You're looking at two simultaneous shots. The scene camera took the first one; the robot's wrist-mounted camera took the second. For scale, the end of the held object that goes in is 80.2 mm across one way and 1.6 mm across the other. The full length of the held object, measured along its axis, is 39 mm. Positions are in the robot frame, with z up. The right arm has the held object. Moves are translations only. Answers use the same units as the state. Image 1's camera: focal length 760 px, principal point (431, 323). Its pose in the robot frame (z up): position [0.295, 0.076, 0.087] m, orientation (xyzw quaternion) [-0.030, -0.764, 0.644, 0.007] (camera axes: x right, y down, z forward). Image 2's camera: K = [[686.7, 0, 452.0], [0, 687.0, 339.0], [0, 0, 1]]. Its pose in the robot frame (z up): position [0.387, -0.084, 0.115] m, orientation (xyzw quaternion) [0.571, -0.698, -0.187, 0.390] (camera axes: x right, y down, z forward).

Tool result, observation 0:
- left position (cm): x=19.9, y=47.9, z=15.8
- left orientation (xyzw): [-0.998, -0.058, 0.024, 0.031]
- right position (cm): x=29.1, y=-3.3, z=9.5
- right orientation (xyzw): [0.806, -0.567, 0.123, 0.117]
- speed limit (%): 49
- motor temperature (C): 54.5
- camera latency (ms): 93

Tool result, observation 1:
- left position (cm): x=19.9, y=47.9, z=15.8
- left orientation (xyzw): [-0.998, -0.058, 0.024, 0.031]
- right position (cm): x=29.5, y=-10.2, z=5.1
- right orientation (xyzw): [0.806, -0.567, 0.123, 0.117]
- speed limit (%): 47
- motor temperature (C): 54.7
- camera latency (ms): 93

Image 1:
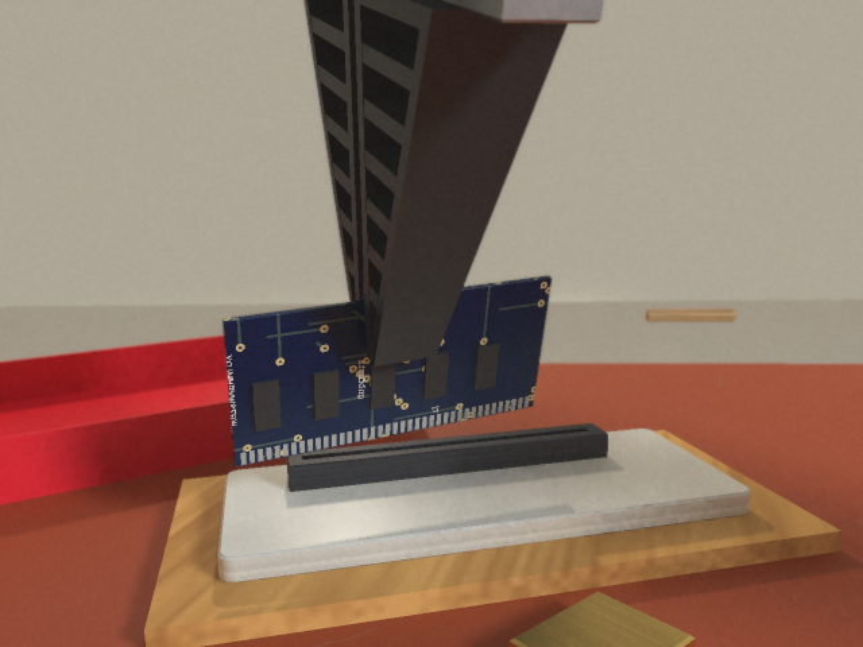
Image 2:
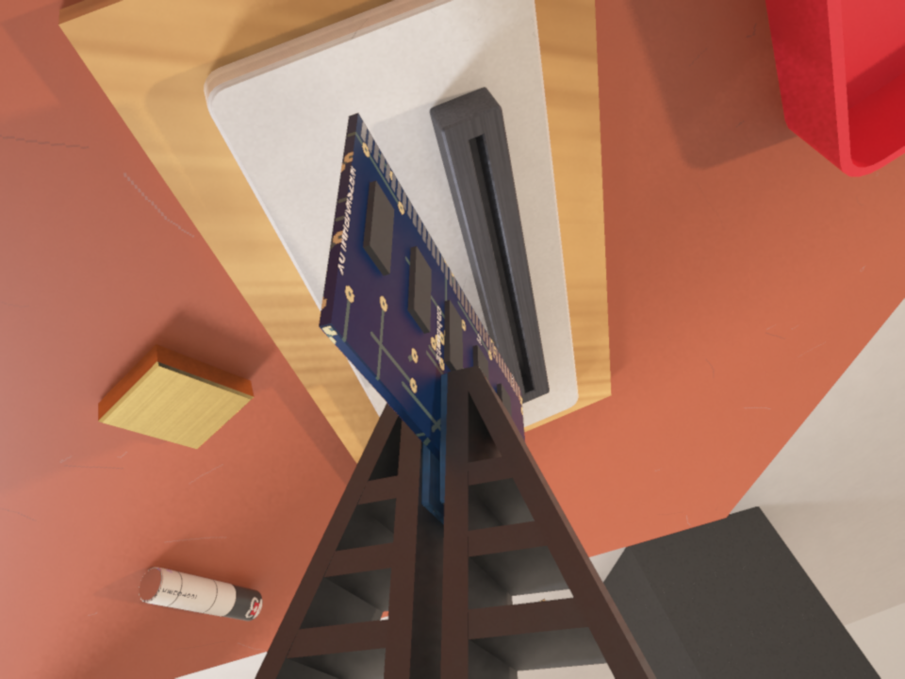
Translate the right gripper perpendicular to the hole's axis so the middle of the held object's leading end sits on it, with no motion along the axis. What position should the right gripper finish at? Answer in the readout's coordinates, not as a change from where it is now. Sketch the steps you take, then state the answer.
Now at x=29.5, y=-10.2, z=5.1
Move by x=-1.6, y=-1.5, z=0.0
x: 29.5 - 1.6 = 27.9
y: -10.2 - 1.5 = -11.7
z: 5.1 + 0.0 = 5.1
So: x=27.9, y=-11.7, z=5.1
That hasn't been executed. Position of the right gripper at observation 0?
x=29.1, y=-3.3, z=9.5
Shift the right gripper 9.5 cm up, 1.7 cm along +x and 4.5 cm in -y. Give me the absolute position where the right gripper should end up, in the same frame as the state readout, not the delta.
x=31.2, y=-14.7, z=14.6
